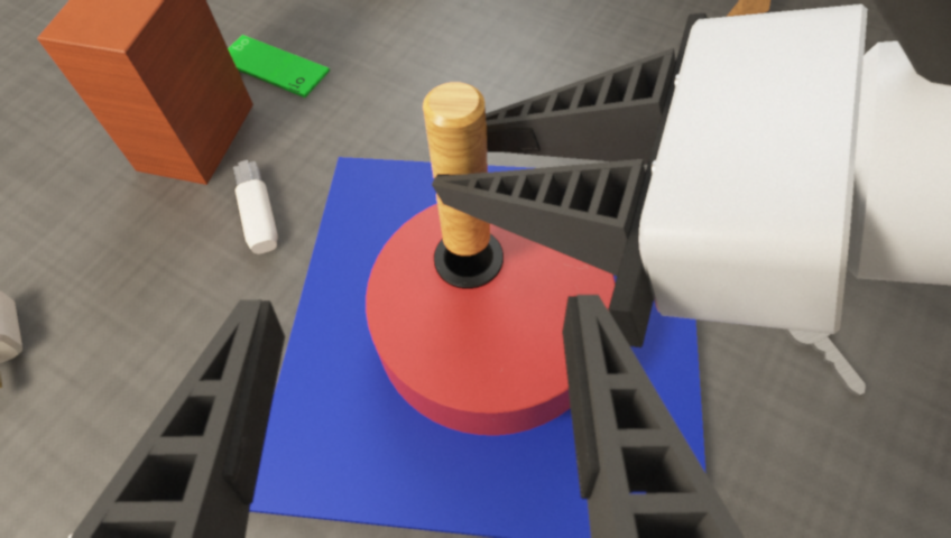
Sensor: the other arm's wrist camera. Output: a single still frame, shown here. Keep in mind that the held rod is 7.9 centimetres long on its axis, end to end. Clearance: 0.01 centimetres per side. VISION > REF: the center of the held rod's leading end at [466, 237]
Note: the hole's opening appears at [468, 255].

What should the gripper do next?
It's lined up and straight, so guide it straight in.
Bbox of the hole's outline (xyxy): [445, 236, 491, 275]
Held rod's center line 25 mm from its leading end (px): [463, 201]
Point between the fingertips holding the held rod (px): [451, 162]
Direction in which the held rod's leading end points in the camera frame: [0.04, 0.51, 0.86]
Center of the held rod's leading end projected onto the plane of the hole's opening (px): [468, 256]
